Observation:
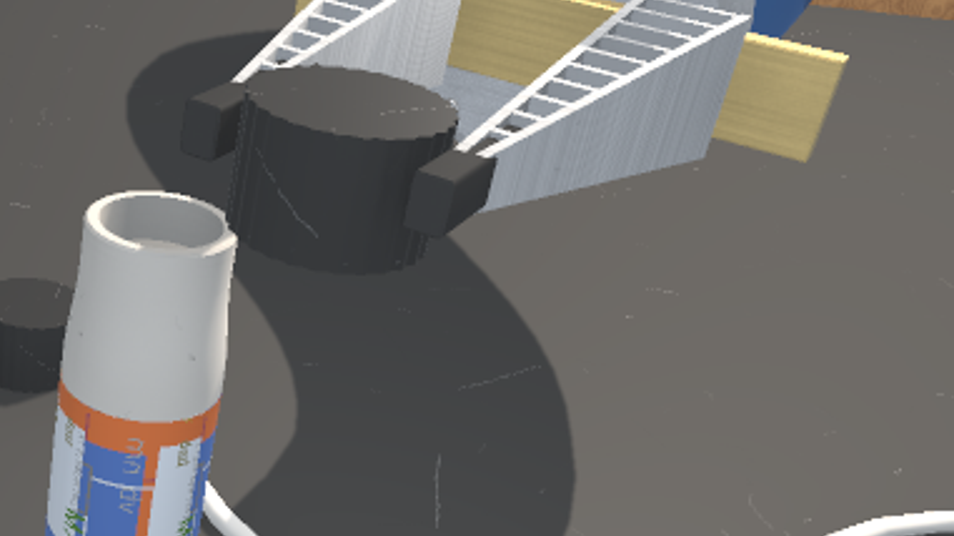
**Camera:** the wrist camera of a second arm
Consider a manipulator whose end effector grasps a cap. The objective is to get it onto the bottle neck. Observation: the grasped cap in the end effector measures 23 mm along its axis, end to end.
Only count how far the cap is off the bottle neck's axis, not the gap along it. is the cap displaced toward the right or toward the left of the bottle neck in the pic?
toward the right
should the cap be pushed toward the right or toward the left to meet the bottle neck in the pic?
toward the left
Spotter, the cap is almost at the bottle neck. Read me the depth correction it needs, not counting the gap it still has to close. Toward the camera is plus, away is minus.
-12.7 mm
